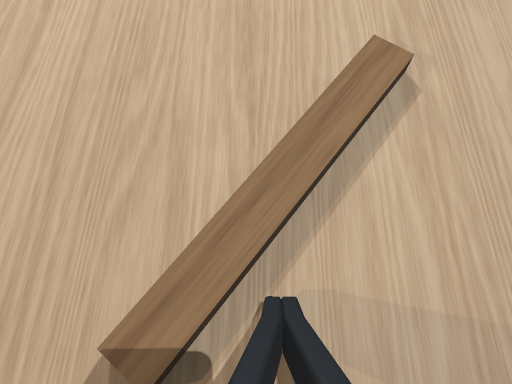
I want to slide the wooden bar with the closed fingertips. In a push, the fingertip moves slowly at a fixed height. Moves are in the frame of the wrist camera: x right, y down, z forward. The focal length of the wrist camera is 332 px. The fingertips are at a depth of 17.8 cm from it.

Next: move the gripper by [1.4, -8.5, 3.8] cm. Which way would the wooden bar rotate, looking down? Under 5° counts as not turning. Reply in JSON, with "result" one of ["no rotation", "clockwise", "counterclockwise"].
{"result": "no rotation"}

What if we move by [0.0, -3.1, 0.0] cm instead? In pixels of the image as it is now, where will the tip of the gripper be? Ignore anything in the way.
[280, 257]

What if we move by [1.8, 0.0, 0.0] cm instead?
[315, 315]

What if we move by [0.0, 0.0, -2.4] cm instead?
[284, 335]

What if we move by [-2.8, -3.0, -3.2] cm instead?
[221, 275]
